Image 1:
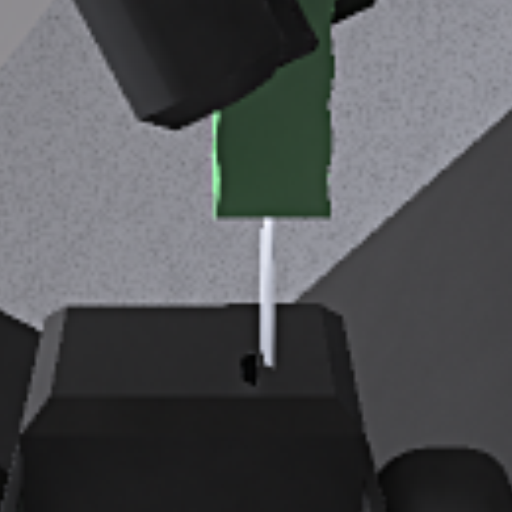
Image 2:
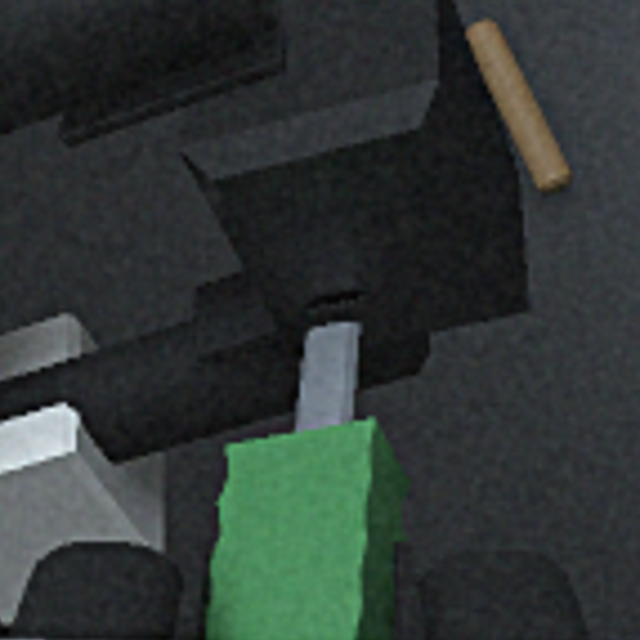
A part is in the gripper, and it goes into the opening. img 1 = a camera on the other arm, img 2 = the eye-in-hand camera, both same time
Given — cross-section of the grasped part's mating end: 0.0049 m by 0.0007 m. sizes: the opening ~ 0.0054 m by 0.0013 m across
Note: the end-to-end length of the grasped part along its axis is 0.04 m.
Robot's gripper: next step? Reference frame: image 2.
Swing the part's tail end 2.8° to the right, pivoting on its leading end. Shift the part 0.16 cm nearer to the camera. Then slide it straight in.
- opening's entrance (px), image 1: (249, 368)
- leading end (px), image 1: (267, 353)
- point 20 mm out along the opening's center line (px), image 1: (251, 132)
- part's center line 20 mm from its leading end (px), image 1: (269, 117)
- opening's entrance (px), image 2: (335, 299)
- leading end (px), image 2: (331, 327)
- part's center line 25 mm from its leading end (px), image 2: (307, 574)
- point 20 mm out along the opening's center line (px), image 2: (329, 488)
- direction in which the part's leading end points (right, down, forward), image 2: [0.09, -0.75, 0.65]
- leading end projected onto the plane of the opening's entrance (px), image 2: (331, 312)
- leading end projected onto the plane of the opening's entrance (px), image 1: (266, 373)

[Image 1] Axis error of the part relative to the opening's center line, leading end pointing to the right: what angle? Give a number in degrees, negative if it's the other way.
0.3
